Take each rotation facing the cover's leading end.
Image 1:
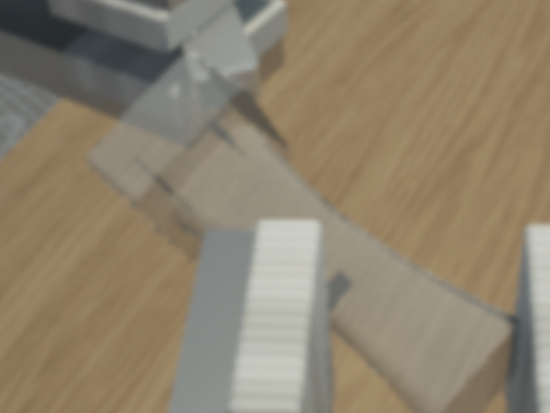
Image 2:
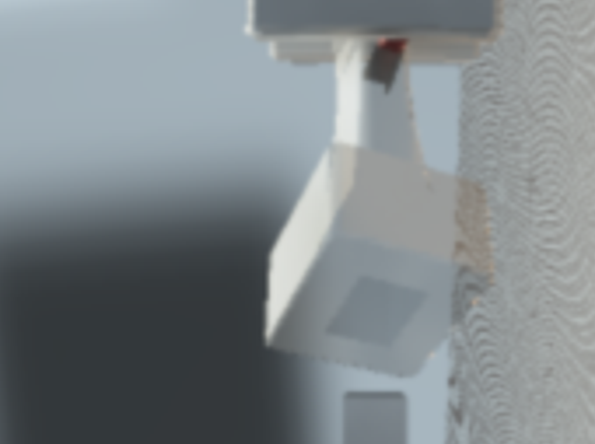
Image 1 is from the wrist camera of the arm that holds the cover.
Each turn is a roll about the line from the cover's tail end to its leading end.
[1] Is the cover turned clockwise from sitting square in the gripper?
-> Yes
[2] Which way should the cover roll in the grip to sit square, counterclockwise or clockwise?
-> Counterclockwise
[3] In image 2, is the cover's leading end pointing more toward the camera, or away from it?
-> Toward
